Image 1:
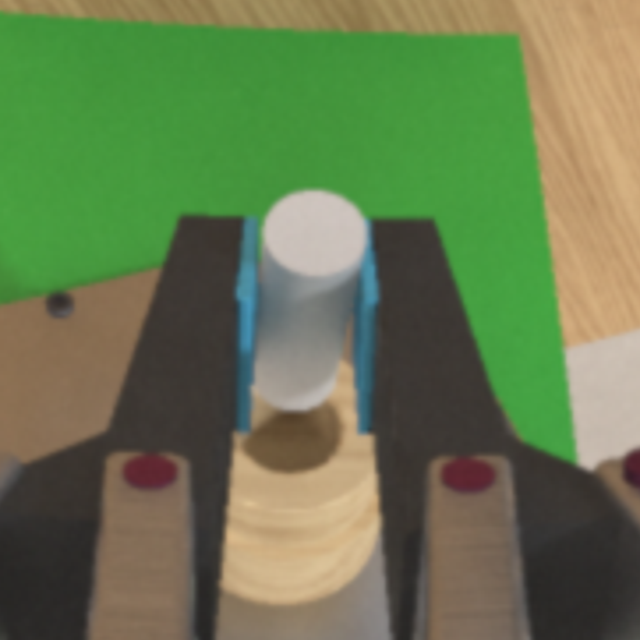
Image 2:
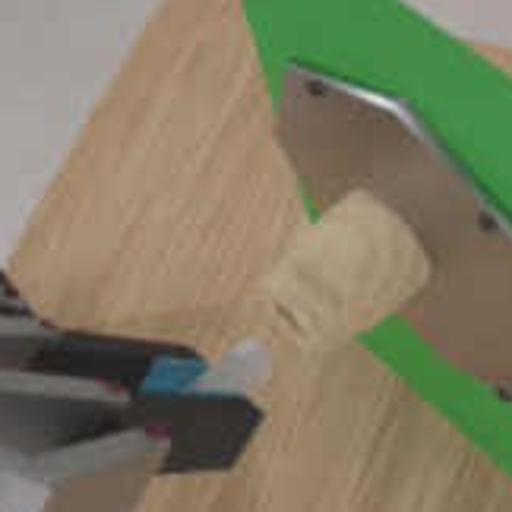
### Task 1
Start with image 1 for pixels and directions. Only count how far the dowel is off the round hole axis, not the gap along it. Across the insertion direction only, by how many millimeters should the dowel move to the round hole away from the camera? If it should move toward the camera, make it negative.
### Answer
-2.9 mm
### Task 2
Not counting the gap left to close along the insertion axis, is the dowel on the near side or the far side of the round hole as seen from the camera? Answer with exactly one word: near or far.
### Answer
far
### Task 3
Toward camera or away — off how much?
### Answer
2.9 mm away from the camera.
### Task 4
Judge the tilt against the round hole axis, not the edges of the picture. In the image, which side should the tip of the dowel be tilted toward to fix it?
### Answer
Right
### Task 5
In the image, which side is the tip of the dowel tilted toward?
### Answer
Left
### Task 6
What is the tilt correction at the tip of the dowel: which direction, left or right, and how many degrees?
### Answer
Right, 2°
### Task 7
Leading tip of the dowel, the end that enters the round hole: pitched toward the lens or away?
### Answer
Away
